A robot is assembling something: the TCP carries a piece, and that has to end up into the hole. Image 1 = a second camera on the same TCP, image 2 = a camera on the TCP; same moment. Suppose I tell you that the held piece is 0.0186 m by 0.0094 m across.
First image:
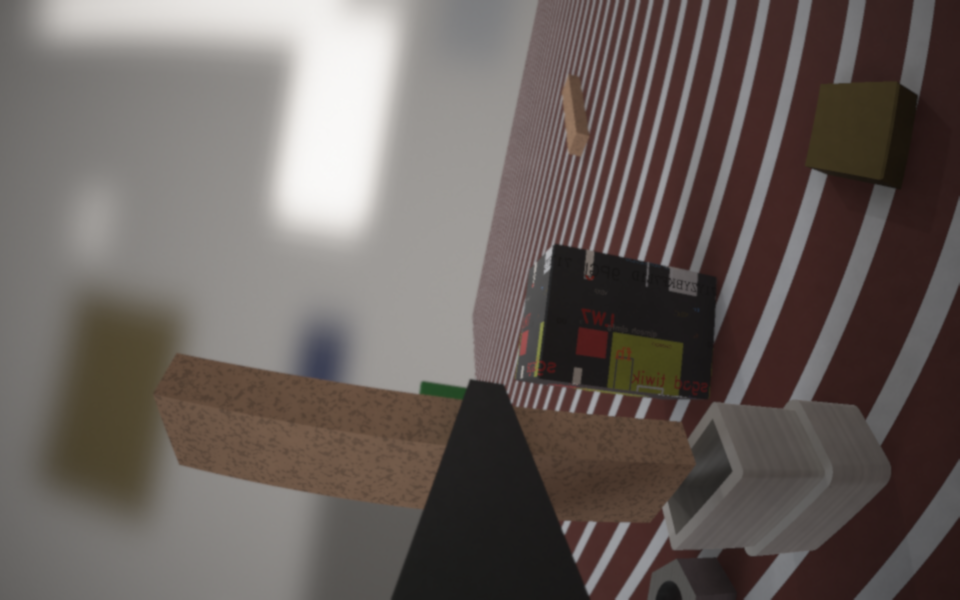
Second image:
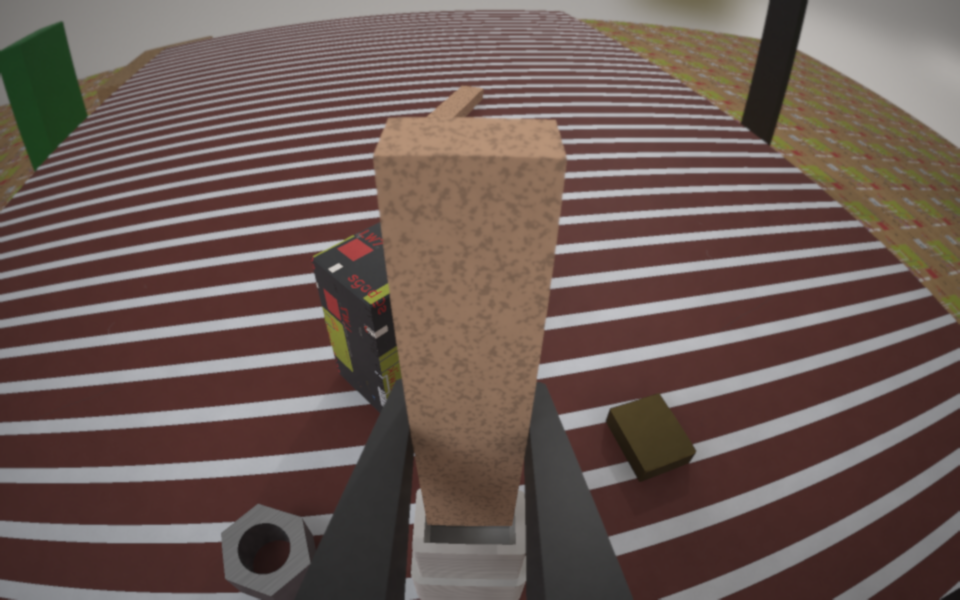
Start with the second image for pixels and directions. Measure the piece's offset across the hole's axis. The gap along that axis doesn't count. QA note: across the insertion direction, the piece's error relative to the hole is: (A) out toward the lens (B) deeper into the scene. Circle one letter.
B
